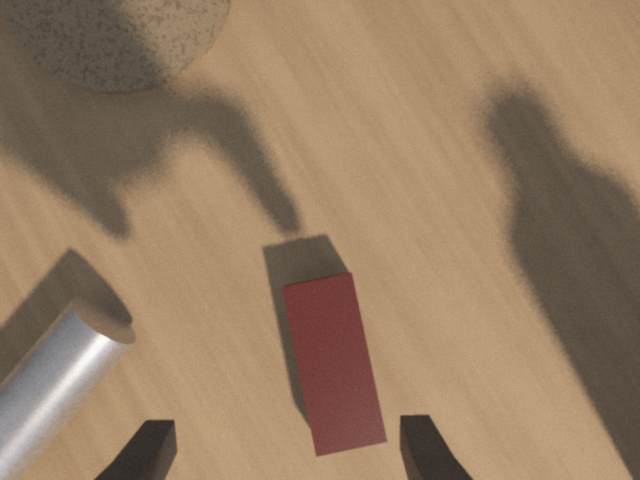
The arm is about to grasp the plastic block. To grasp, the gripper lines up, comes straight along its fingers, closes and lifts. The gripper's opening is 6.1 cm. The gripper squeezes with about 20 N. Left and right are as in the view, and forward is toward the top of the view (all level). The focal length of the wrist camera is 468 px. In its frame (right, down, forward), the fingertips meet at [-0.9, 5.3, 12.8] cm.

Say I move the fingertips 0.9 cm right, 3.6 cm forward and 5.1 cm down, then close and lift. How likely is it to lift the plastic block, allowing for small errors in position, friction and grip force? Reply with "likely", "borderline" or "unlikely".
borderline

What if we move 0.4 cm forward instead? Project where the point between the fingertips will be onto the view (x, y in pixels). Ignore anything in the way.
[287, 417]

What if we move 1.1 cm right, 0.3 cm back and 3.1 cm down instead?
[326, 409]

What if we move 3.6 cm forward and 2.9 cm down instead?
[294, 294]

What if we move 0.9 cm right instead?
[320, 434]

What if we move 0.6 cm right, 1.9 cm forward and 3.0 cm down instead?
[311, 343]
